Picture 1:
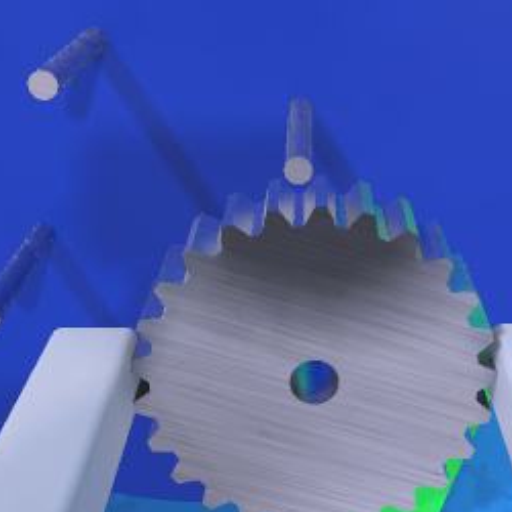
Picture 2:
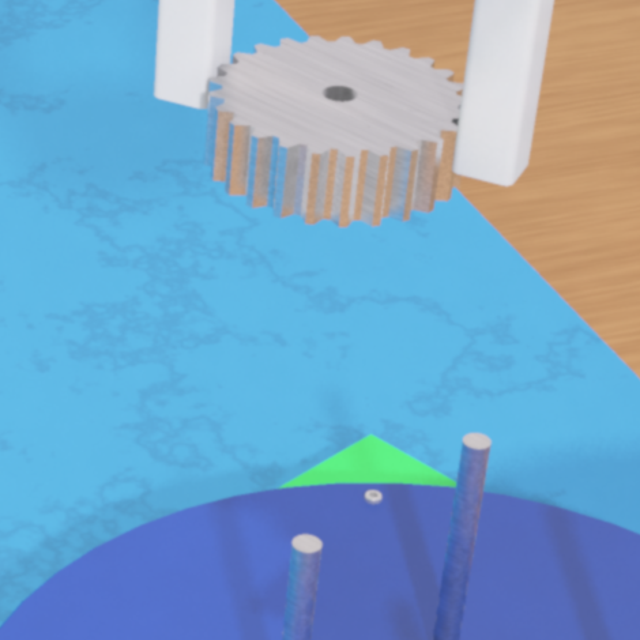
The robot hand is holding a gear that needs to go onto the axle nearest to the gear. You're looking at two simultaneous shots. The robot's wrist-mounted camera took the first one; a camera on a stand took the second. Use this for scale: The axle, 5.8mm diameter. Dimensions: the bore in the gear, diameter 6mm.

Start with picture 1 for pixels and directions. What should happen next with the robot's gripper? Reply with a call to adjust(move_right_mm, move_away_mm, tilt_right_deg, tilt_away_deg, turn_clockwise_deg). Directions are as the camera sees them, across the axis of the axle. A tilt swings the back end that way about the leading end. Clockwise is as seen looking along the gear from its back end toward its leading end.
adjust(-2.9, -0.1, 0, 0, 0)

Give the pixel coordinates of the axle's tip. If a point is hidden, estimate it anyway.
[298, 170]

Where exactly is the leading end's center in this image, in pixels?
[314, 338]

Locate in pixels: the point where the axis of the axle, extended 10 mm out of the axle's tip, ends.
[297, 184]

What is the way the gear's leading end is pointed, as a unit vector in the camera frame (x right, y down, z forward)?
[-0.03, -0.39, 0.92]

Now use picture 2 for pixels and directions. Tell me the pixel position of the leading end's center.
[332, 162]

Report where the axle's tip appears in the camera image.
[307, 543]

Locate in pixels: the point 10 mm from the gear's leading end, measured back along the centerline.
[338, 110]

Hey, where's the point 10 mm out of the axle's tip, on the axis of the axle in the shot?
[311, 502]

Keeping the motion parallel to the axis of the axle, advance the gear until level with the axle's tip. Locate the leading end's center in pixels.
[293, 538]

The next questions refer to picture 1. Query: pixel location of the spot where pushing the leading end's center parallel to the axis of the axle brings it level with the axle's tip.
[312, 171]
